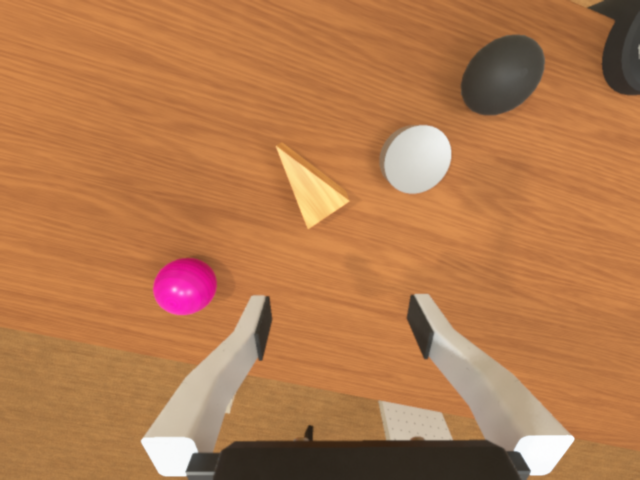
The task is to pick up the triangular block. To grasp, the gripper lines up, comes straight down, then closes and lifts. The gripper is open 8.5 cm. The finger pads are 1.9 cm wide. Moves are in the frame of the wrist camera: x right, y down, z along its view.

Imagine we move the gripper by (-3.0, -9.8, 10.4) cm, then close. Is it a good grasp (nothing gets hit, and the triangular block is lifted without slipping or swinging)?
No.

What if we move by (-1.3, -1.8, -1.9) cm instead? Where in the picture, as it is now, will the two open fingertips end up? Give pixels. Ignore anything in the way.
(239, 284) and (395, 282)

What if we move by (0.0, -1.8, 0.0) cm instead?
(271, 278) and (408, 276)
